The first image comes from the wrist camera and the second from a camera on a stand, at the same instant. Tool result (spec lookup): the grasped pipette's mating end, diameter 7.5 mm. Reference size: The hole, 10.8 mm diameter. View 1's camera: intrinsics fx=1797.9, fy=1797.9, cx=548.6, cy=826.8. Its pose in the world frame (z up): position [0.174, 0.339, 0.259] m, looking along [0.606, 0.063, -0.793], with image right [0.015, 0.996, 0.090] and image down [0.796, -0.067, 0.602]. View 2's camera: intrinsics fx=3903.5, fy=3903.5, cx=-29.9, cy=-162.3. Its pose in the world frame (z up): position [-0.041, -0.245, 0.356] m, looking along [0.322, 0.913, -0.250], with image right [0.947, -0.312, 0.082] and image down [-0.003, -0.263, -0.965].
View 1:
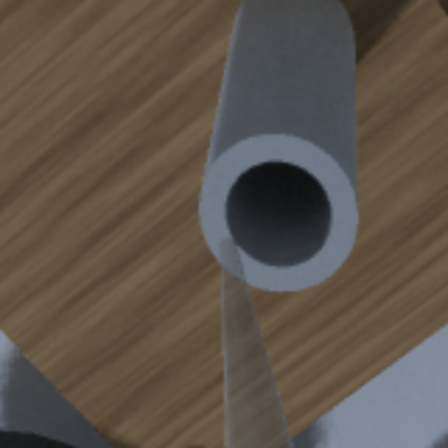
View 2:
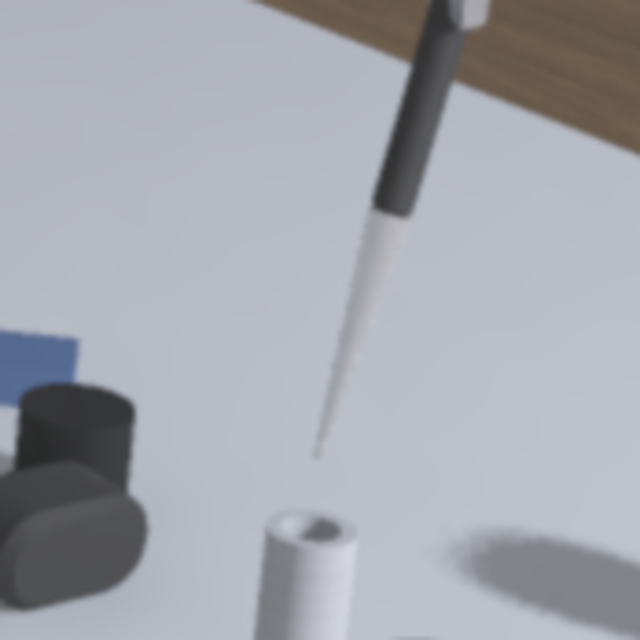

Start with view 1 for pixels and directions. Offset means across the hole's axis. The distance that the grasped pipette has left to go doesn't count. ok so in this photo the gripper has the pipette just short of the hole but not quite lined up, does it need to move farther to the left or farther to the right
farther to the right

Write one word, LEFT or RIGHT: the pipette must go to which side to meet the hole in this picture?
RIGHT

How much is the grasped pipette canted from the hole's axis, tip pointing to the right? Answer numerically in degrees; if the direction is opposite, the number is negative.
-9

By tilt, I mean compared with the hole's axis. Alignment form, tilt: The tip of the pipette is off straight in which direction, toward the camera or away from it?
The tip is off straight by 13° toward the camera.

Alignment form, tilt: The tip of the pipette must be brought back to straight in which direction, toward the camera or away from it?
The tip must be brought back 13° away from the camera.

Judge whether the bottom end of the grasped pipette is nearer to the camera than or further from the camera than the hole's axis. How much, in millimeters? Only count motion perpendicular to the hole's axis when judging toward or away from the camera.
nearer, 2 mm

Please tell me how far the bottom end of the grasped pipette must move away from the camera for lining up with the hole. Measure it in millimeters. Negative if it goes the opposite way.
2
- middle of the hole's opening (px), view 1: (279, 215)
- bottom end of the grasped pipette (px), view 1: (227, 245)
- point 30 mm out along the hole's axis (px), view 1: (269, 327)
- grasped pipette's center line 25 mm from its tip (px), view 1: (253, 411)
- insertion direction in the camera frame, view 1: [-0.09, -0.60, 0.79]
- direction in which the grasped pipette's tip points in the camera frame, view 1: [-0.20, -0.77, 0.61]
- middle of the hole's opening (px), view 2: (311, 528)
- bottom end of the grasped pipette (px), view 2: (317, 456)
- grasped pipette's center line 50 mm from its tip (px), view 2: (399, 181)
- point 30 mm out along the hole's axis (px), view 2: (329, 368)
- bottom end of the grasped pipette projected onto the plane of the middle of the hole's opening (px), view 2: (307, 539)
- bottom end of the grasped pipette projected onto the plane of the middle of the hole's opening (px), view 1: (235, 192)
